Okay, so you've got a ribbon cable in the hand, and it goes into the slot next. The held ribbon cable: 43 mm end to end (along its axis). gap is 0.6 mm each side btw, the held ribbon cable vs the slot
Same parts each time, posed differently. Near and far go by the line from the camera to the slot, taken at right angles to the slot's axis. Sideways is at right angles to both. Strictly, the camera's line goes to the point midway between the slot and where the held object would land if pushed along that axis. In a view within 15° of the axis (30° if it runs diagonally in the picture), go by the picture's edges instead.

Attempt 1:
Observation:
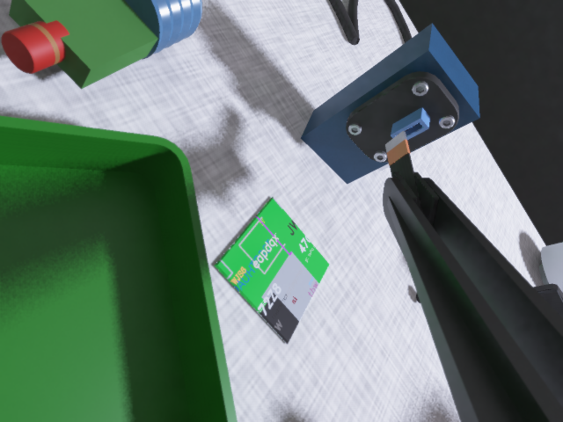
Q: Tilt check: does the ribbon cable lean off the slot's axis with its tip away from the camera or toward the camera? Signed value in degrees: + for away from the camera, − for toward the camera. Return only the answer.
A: -13
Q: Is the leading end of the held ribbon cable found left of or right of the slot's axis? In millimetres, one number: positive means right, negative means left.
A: -5
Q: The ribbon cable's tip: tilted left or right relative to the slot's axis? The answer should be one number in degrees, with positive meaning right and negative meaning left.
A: -17
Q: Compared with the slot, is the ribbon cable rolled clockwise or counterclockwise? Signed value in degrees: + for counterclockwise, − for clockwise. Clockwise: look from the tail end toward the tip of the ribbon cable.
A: 9
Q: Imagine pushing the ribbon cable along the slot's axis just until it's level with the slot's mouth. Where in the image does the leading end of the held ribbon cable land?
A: (396, 128)

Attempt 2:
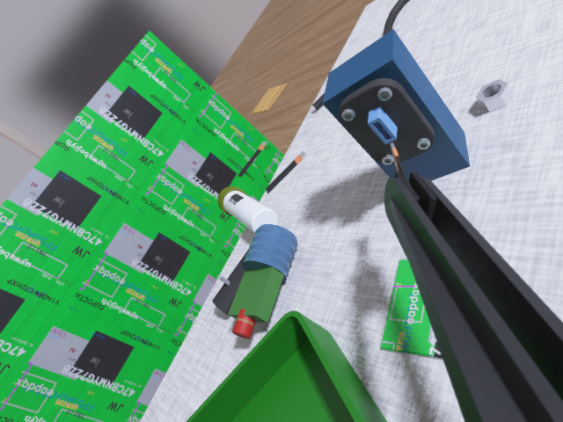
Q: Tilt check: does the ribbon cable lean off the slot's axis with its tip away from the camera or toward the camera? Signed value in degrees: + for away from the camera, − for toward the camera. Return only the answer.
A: 14
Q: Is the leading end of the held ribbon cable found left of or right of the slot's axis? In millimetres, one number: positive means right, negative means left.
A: 5
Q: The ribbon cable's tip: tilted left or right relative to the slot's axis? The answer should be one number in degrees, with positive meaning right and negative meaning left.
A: -11
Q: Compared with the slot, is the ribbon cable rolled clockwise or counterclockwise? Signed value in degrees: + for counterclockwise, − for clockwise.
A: -22
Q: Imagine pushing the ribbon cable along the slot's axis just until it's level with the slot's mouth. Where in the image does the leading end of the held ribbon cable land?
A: (394, 135)

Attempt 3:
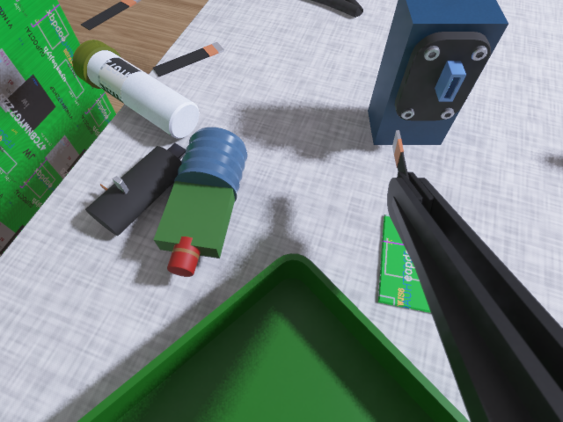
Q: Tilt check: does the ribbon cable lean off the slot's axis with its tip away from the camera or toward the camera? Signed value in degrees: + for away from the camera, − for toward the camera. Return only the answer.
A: 1
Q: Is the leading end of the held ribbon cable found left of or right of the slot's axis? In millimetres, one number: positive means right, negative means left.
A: -23
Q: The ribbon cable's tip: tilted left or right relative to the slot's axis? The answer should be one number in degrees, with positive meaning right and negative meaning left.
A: 0
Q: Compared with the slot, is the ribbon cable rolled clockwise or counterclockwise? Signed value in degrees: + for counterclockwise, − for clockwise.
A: 6
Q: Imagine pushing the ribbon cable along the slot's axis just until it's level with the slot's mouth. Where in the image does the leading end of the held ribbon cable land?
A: (387, 102)

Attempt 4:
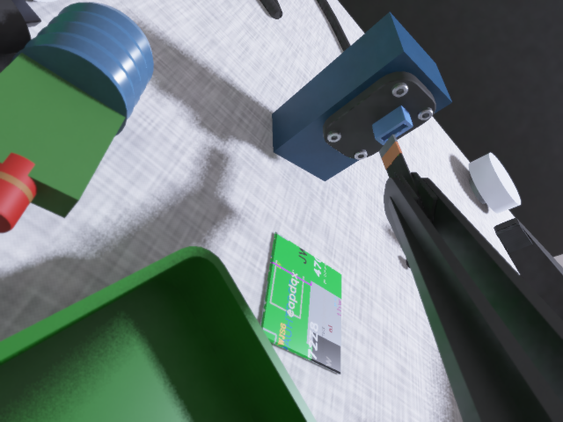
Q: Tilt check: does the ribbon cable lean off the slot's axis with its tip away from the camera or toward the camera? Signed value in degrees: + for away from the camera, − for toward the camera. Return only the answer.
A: 5
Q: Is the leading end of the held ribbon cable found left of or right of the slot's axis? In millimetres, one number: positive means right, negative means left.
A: -3
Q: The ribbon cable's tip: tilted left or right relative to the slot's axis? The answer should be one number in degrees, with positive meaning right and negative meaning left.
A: -5
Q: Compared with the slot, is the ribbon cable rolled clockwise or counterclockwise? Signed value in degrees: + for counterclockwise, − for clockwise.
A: 20
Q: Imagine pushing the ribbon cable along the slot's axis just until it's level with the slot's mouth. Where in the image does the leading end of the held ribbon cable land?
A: (385, 138)
